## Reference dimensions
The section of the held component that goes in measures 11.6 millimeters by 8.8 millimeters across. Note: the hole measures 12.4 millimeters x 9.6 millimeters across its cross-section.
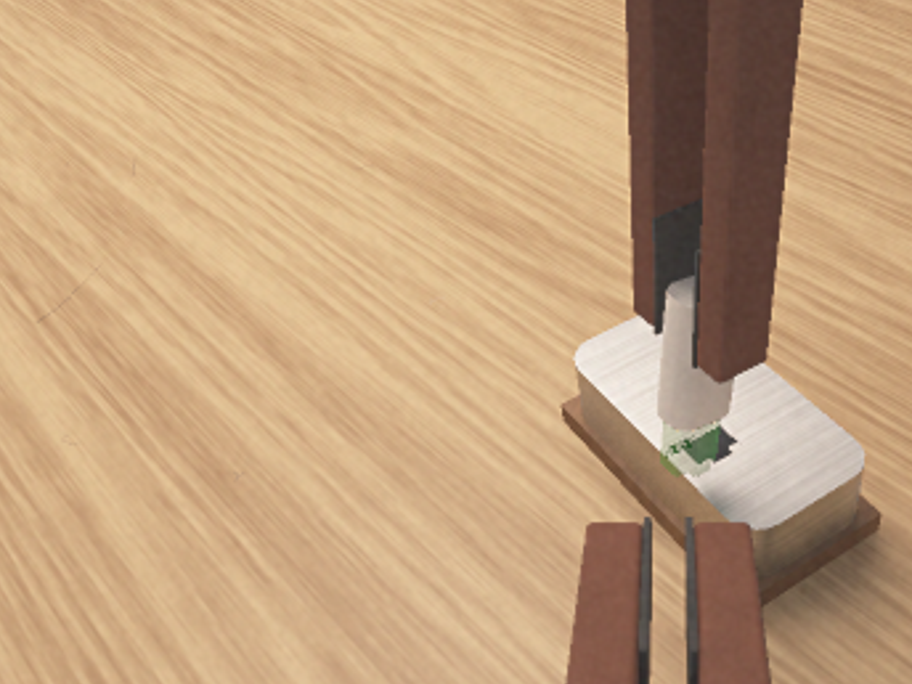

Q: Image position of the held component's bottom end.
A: [687, 461]

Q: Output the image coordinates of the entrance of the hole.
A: [709, 444]

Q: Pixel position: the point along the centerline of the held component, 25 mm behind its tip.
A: [697, 375]

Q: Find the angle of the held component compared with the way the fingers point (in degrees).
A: 7°

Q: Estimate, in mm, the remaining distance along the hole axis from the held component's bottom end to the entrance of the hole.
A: 9.2 mm

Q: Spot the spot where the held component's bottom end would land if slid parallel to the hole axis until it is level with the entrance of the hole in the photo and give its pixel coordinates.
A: [688, 487]

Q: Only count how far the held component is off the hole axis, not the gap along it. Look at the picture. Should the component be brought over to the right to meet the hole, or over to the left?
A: right

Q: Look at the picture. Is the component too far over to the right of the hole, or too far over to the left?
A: left

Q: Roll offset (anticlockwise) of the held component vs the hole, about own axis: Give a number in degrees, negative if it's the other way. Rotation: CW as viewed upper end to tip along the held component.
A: +1

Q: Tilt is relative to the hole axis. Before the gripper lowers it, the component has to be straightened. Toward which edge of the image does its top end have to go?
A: Left

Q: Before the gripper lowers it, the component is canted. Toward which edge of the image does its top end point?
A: Right

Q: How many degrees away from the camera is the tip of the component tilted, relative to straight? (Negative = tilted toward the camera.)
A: -8°

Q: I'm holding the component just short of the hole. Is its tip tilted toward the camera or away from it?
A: Toward the camera.

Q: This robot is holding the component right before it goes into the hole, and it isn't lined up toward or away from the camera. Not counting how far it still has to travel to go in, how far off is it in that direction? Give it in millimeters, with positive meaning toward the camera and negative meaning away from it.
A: +13.8 mm
